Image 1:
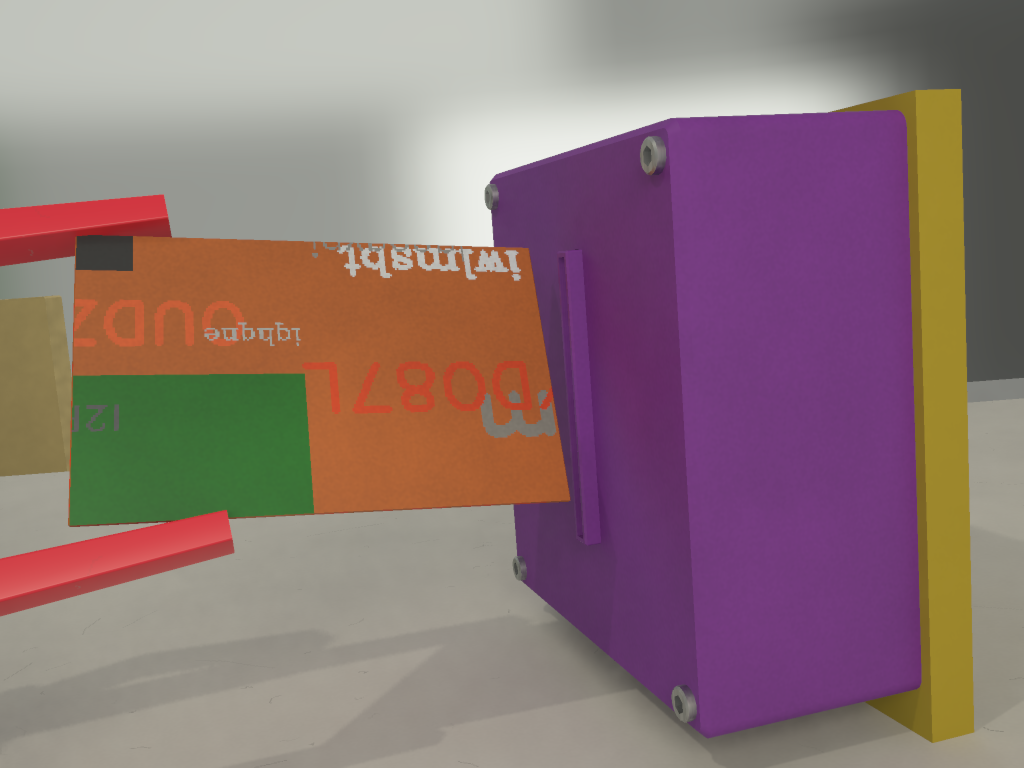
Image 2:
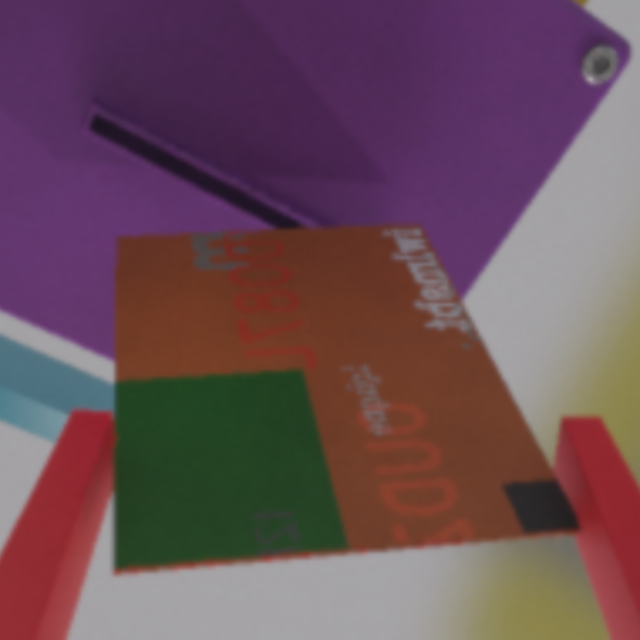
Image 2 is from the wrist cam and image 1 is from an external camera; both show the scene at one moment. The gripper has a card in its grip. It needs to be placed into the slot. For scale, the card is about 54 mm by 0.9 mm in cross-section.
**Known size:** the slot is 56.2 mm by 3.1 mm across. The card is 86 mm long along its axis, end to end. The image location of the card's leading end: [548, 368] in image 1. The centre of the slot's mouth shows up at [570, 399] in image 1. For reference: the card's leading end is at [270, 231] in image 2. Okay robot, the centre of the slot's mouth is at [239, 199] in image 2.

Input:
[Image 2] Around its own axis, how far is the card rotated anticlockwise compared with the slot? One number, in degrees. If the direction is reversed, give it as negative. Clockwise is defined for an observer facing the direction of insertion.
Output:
29

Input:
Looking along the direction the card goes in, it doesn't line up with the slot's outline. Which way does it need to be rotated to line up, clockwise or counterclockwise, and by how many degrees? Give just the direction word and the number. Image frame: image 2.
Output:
clockwise 29

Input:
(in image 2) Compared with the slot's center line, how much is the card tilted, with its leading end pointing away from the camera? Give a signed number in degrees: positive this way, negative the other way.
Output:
-3

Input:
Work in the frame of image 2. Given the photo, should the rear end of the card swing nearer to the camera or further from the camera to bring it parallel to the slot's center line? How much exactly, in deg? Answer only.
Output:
Nearer, 3°

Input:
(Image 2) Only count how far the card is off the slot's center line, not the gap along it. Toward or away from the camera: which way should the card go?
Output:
Toward the camera
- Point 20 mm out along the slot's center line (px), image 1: [474, 411]
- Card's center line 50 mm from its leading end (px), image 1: [288, 370]
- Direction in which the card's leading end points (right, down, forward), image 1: [0.95, -0.01, 0.31]
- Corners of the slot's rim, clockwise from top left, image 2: [95, 112], [377, 263], [368, 276], [87, 129]
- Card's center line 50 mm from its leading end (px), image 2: [310, 381]
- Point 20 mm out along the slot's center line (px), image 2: [239, 242]
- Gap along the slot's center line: 4.6 mm
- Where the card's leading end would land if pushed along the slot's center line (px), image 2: [270, 221]
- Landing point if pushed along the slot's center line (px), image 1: [570, 366]
